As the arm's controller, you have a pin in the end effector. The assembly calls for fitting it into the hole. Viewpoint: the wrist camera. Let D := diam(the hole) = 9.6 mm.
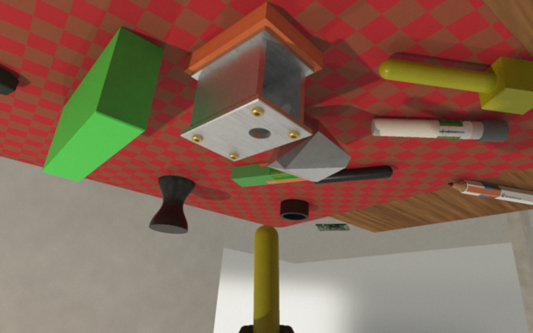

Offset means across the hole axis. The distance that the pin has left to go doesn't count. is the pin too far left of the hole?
no
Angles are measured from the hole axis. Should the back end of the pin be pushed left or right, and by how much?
Left, 4°
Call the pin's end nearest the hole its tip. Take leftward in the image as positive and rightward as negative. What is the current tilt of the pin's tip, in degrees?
4°
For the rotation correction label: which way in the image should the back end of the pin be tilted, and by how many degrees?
Left, 4°
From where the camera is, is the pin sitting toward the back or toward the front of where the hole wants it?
front
